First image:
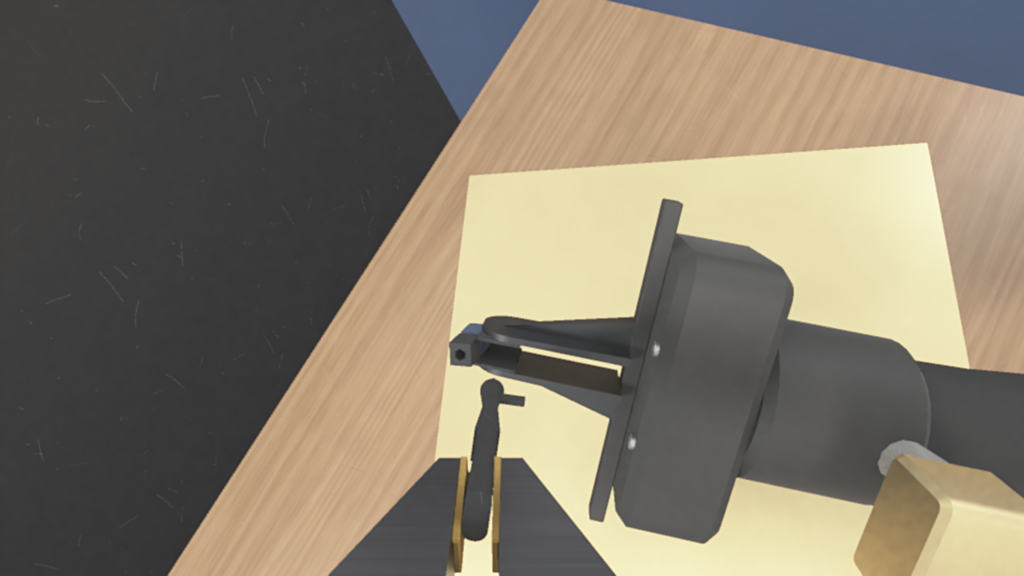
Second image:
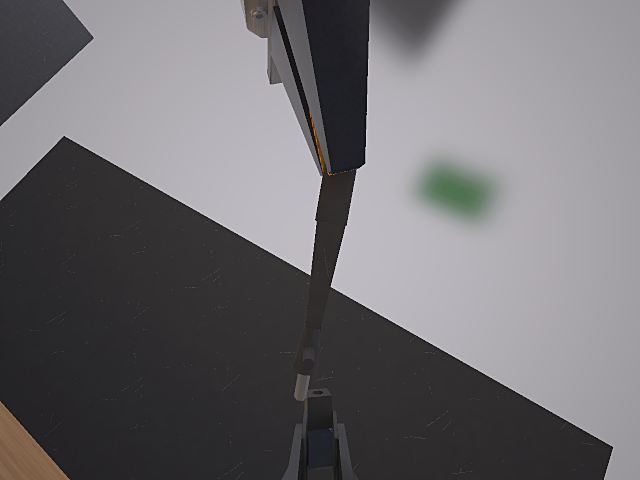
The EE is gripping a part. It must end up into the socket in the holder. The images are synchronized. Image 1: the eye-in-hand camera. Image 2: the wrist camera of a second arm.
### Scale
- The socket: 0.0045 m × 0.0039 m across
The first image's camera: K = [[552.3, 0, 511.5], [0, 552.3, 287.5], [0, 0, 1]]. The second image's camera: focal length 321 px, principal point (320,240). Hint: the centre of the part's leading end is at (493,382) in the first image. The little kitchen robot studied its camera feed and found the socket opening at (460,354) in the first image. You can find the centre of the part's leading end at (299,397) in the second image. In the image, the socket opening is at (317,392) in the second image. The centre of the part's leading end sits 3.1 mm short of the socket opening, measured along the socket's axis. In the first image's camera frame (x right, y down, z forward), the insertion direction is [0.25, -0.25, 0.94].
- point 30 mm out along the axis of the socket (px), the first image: (426,391)
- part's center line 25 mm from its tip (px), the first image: (490,405)
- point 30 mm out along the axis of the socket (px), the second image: (315,306)
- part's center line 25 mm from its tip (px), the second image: (313,321)
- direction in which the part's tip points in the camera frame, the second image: [-0.17, 0.98, 0.09]
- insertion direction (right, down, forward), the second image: [0.02, 0.99, -0.13]
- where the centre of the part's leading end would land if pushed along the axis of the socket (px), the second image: (300,408)
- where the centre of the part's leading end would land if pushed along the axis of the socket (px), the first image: (495,378)
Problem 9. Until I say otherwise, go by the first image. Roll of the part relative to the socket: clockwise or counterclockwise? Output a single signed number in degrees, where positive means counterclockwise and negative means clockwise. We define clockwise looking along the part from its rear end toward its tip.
-8.1
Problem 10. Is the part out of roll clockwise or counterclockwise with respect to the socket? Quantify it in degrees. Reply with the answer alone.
8.1° clockwise
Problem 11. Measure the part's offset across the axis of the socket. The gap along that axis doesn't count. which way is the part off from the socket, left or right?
right
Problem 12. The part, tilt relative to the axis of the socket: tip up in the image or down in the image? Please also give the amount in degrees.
8.9° down
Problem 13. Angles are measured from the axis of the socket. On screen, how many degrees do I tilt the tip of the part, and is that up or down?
8.9°, up
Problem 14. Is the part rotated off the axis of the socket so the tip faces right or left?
left
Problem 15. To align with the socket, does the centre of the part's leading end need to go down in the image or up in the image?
up
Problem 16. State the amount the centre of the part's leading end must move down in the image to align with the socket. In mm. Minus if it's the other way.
-8
